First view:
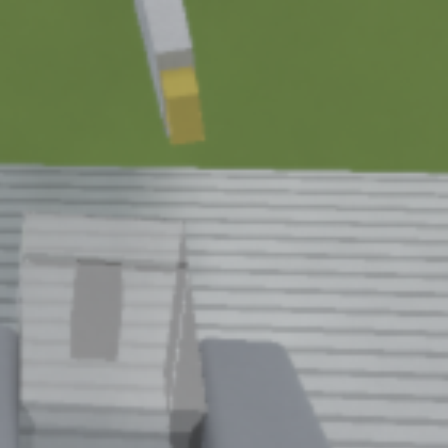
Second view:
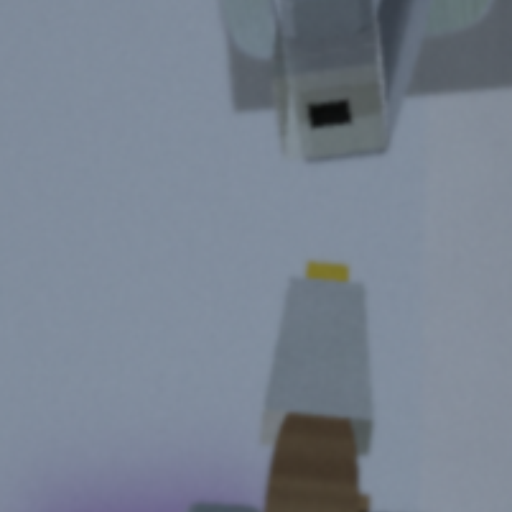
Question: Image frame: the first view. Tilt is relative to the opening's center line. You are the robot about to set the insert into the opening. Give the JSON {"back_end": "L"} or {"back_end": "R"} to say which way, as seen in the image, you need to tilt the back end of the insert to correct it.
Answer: {"back_end": "R"}
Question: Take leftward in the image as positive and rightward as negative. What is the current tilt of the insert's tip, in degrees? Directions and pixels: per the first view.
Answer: -2°
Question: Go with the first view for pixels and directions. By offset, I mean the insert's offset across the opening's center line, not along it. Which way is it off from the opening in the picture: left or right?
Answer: Right
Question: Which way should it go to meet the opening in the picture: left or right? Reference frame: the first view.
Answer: Left
